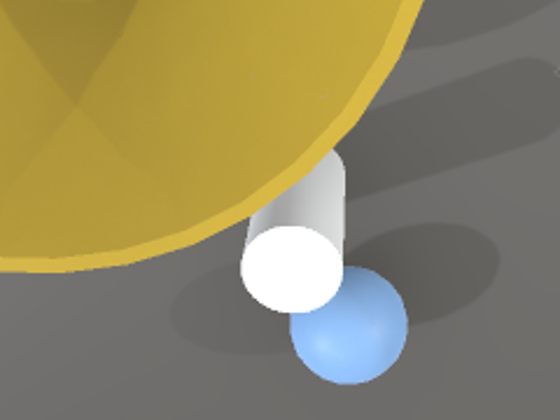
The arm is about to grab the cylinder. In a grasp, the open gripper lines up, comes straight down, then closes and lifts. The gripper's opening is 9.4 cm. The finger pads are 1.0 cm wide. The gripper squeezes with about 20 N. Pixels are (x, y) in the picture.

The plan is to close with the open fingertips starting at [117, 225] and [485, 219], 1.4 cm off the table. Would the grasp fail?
No
